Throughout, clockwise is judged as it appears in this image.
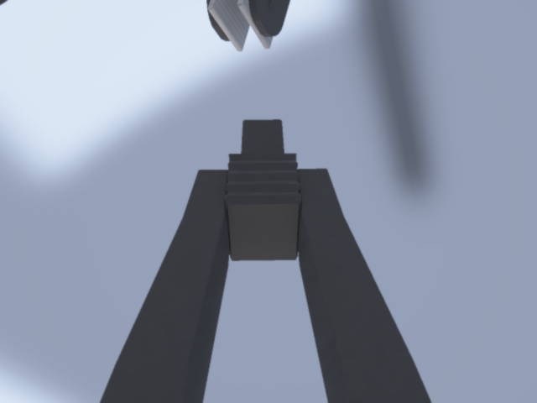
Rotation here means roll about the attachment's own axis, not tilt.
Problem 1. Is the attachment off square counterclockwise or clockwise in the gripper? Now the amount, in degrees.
0°
